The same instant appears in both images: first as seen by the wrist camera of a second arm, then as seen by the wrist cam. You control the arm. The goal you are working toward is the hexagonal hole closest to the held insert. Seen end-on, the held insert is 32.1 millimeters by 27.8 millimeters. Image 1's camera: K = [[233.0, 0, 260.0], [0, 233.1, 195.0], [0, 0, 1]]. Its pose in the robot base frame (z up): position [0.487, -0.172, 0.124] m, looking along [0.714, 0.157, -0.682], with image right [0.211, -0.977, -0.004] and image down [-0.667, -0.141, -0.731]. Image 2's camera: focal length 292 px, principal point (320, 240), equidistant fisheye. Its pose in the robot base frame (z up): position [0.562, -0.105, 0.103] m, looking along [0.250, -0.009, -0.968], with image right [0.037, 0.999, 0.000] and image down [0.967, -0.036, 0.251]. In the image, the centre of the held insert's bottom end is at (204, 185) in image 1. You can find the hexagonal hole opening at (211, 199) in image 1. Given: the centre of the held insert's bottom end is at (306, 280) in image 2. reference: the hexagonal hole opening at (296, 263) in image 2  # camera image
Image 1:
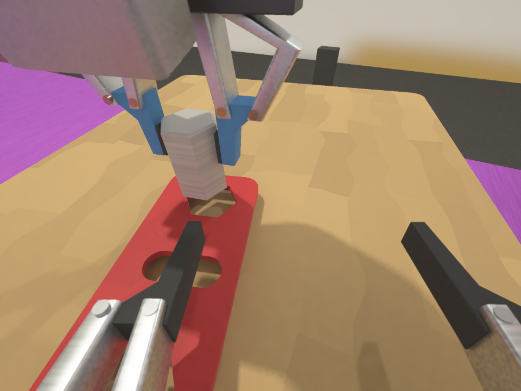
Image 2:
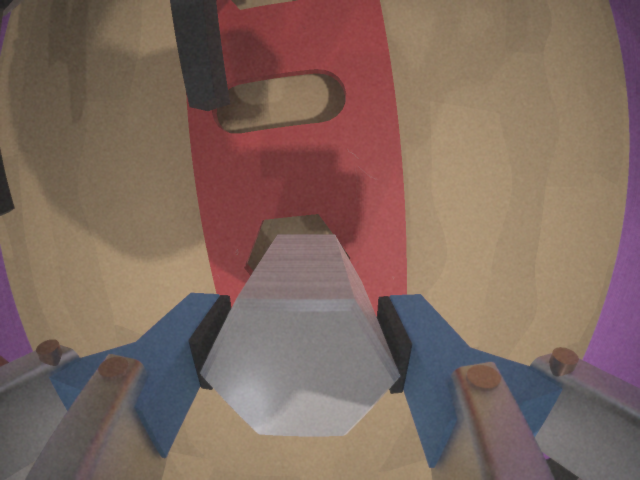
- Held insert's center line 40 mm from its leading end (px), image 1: (190, 130)
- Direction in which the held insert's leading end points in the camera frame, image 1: [0.02, 0.71, 0.71]
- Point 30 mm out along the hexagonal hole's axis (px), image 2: (286, 305)
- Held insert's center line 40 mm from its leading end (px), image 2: (299, 361)
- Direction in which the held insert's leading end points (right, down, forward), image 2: [-0.01, -0.21, 0.98]
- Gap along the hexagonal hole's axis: 10.8 mm
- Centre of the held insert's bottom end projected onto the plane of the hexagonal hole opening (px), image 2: (308, 267)
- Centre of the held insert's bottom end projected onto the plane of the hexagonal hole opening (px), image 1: (207, 196)
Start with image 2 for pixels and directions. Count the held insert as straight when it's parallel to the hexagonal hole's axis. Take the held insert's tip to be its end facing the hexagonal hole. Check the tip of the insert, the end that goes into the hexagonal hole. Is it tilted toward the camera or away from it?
Away from it
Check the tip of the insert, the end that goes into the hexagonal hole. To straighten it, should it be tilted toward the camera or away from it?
Toward the camera
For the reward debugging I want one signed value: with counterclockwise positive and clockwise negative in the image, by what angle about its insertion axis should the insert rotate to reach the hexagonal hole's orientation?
6°
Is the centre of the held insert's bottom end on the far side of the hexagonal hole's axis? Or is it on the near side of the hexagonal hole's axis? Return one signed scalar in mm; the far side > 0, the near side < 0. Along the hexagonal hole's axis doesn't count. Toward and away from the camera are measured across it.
+0.8
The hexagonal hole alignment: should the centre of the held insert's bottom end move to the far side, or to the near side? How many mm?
Near side, 0.8 mm
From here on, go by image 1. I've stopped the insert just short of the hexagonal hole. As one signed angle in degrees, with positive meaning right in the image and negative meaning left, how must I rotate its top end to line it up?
2°
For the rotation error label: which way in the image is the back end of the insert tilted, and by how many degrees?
Left, 2°
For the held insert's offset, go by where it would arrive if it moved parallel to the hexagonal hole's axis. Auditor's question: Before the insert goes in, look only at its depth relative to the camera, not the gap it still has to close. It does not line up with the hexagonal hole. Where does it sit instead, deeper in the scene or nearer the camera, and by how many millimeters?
Deeper in the scene, 3.3 mm
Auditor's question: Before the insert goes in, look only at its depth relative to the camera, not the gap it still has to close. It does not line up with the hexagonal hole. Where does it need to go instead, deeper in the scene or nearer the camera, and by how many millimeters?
Nearer the camera, 3.3 mm
